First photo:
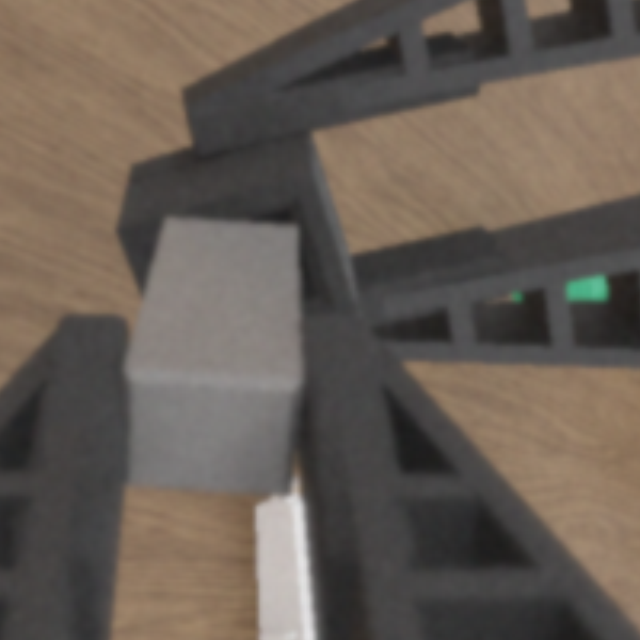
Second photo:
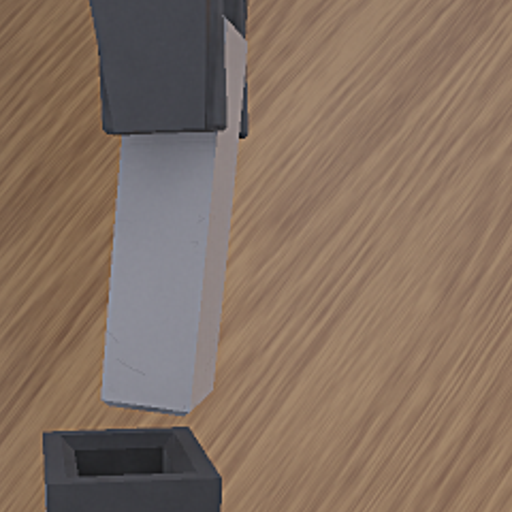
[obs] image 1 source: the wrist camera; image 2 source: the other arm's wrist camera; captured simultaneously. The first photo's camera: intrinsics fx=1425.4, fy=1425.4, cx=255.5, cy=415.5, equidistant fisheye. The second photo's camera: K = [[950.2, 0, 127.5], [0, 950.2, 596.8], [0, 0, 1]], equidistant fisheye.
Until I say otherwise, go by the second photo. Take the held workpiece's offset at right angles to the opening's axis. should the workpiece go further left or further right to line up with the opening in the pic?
further left
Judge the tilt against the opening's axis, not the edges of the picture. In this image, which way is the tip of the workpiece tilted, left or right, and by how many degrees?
Left, 5 degrees
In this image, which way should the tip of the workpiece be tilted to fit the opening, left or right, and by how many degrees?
Right, 5 degrees
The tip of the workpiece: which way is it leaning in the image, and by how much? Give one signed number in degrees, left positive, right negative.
5°
